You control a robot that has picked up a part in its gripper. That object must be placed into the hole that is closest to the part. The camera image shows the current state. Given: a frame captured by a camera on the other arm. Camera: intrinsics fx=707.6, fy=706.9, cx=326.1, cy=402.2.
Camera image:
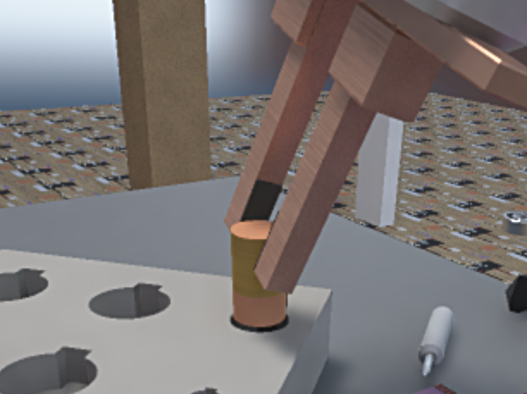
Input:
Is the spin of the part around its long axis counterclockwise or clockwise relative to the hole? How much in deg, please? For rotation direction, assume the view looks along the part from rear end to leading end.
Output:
clockwise, 29°

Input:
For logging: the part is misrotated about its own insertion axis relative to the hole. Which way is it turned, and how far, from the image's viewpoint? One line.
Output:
clockwise 29 degrees

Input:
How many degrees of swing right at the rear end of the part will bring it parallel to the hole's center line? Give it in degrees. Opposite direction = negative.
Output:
+1

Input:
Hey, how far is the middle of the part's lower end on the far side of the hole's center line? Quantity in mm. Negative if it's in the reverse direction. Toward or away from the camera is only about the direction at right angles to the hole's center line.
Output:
-0.3
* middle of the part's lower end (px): [259, 314]
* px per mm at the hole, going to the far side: 1.3
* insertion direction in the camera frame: [-0.05, 0.85, 0.52]
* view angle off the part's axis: 64°
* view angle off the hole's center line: 65°
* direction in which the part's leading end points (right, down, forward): [-0.04, 0.84, 0.55]
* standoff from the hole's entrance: 1.7 mm
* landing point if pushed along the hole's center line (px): [259, 319]
